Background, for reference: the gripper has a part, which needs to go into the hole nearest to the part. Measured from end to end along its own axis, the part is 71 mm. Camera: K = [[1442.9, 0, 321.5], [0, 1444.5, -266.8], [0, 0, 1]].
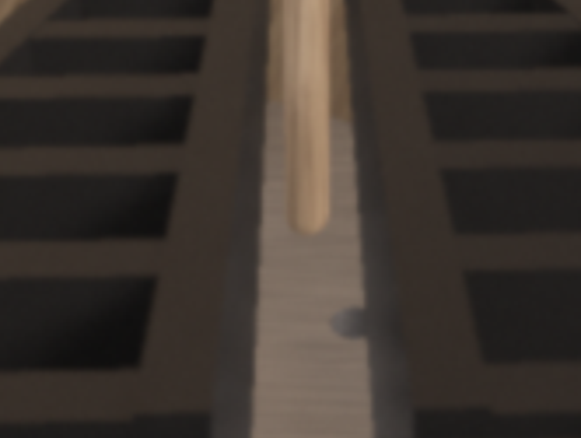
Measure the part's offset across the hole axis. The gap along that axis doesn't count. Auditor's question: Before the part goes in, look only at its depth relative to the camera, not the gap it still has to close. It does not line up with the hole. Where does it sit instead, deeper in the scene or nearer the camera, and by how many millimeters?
Deeper in the scene, 2.7 mm
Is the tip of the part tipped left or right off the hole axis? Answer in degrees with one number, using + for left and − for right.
+1
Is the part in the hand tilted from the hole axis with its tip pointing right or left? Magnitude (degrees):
Left, 1°
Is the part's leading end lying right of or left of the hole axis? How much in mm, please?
Left, 5.5 mm
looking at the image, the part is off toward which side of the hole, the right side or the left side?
the left side
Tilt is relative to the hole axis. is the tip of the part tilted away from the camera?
no
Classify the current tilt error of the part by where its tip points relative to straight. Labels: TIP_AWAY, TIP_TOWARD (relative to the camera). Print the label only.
TIP_TOWARD
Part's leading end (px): (306, 232)
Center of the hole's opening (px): (354, 322)
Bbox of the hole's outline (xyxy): [330, 307, 378, 339]
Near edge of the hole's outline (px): (355, 339)
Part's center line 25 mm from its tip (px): (306, 37)
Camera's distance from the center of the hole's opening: 18.8 cm
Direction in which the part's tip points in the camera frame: [0.00, 0.98, 0.19]
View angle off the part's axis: 60°
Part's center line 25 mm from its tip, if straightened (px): (300, 45)
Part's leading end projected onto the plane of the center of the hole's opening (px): (309, 309)
